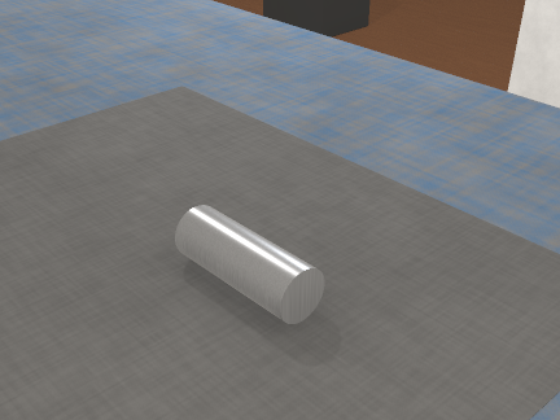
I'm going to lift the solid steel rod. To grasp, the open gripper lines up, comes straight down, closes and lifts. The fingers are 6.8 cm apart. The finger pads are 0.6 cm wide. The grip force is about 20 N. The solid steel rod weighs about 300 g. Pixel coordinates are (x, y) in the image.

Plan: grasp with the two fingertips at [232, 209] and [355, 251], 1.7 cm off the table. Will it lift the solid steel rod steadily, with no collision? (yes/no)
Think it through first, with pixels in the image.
Way in: clear.
Between the pads: nothing. They close 0.6 cm to the side of it.
Answer: no
